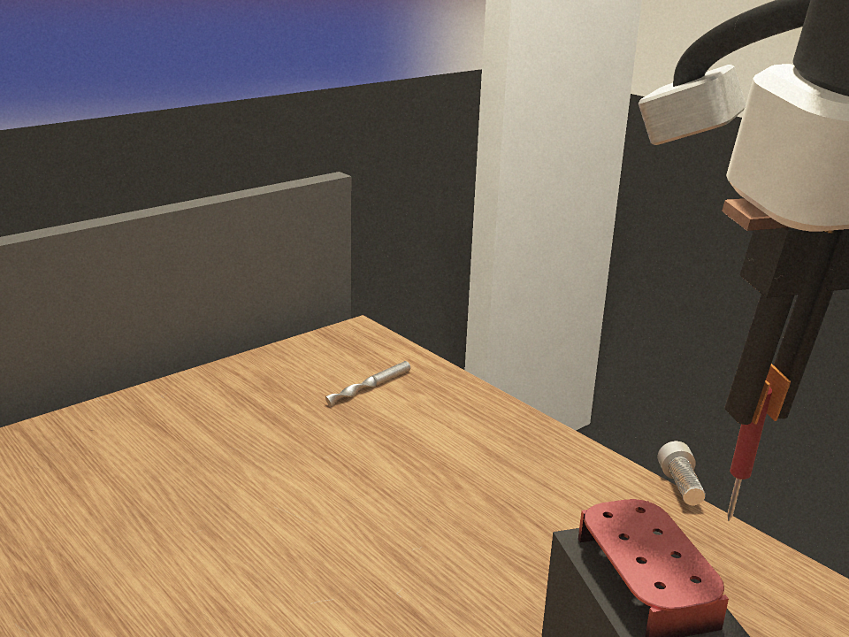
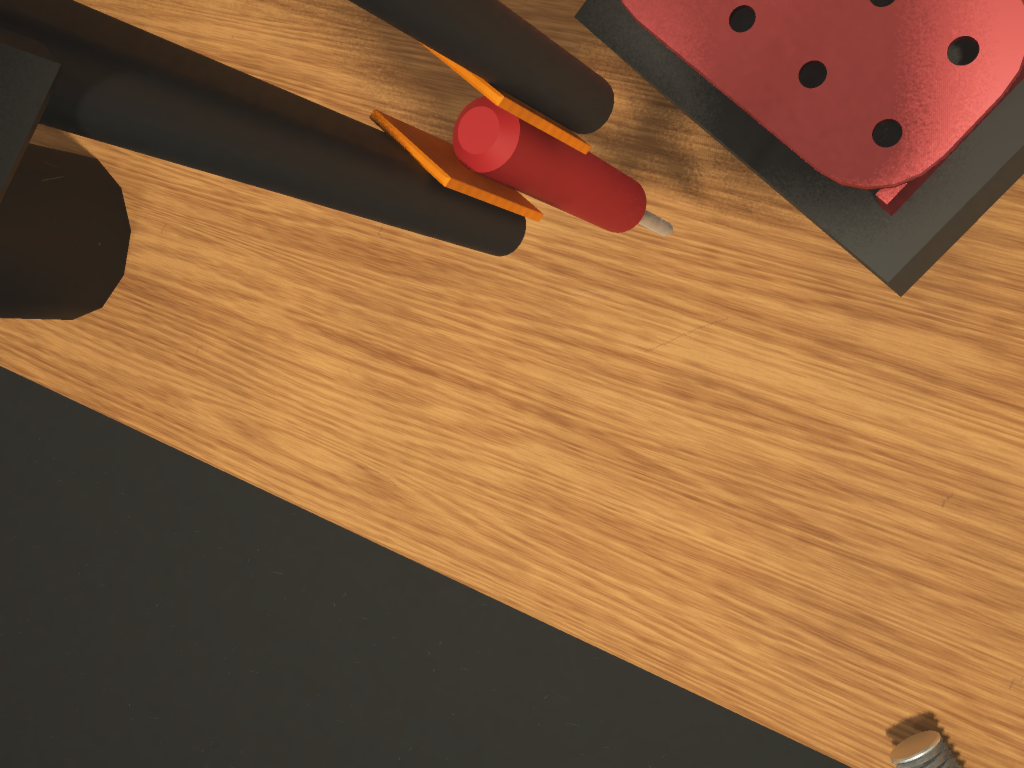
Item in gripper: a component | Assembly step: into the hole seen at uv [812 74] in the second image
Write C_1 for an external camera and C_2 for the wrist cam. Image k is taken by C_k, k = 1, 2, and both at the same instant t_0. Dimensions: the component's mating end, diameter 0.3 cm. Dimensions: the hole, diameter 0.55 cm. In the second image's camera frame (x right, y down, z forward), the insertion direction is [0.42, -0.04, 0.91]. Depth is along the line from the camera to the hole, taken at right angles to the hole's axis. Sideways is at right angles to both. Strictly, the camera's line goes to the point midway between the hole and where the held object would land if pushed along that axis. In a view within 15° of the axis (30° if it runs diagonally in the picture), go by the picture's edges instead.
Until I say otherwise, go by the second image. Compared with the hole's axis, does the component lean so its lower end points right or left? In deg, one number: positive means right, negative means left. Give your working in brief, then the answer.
Lower end at (672, 232)
50 mm back along its center line: (581, 184)
If it were straight, that would be at (592, 200)
The difference has a component of 11.6 px left
At about 5.7 px/mm, that's 11.6 / 5.7 = 2.0 mm
Its rear end leans asin(2.0 / 50) = 2° that way, so its lower end points right
Answer: +2
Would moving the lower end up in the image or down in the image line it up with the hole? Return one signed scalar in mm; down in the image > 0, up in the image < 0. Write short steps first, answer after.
Lower end at (672, 232), hole at (812, 74)
Gap along the axis ≈ 0.2 mm
Pushed straight in, it lands at (672, 232)
Its miss has a component of 146.6 px down in the image
Scale that way ≈ 4.88 px/mm
Offset = 146.6 / 4.88 = 30.0 mm
Answer: -30.0
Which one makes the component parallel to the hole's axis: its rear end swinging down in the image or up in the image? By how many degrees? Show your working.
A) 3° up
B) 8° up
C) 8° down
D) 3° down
Lower end at (672, 232)
50 mm back along its center line: (581, 184)
If it were straight, that would be at (592, 200)
The difference has a component of 16.7 px up in the image
At about 6.09 px/mm, that's 16.7 / 6.09 = 2.7 mm
Its rear end leans asin(2.7 / 50) = 3° that way, so its lower end points down in the image
Answer: D
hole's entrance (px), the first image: (657, 531)
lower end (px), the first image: (728, 521)
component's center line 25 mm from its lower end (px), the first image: (737, 483)
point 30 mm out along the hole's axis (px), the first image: (665, 483)
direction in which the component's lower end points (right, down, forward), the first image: [-0.04, 0.88, 0.48]
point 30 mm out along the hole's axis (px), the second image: (790, 28)
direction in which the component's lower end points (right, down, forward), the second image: [0.46, 0.01, 0.89]
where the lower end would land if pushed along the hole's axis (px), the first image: (728, 521)
